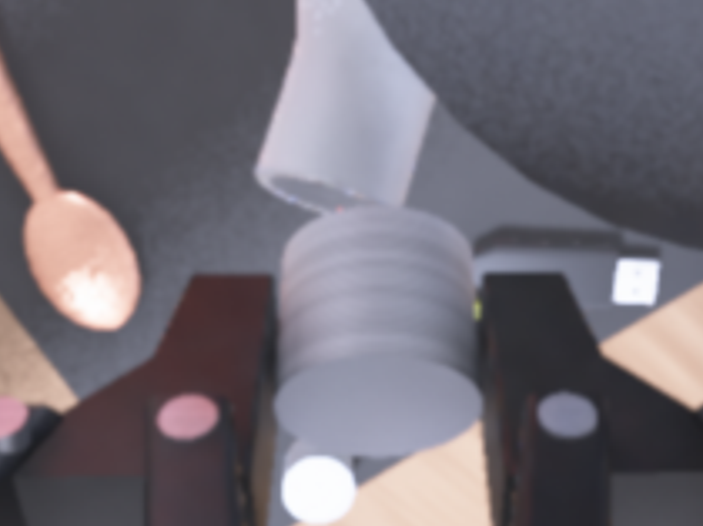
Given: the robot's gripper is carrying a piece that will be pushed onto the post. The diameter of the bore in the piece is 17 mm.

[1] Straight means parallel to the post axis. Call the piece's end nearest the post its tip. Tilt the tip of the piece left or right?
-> Right

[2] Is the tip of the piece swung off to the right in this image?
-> No.

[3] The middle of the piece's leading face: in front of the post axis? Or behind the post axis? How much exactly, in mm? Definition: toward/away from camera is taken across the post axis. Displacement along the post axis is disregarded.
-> in front, 0.8 mm

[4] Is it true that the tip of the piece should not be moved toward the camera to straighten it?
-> No

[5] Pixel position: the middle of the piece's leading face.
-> (378, 262)

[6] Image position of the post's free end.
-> (326, 198)

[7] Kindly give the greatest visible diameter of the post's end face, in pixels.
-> 149 px

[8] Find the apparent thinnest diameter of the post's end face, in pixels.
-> 31 px

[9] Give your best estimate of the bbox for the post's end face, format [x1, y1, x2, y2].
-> [255, 171, 397, 224]

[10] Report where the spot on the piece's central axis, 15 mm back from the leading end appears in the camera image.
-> (378, 387)

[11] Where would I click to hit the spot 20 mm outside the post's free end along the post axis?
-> (269, 379)

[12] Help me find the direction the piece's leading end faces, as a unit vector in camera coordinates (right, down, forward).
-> [-0.01, -0.80, 0.61]

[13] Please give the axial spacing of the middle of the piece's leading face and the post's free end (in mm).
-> 5.1 mm

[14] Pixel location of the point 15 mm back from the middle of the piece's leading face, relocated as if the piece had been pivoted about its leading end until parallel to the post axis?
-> (336, 400)

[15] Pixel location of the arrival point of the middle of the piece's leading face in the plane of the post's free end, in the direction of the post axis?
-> (391, 217)

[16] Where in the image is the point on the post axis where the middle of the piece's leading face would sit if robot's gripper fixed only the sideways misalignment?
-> (312, 244)
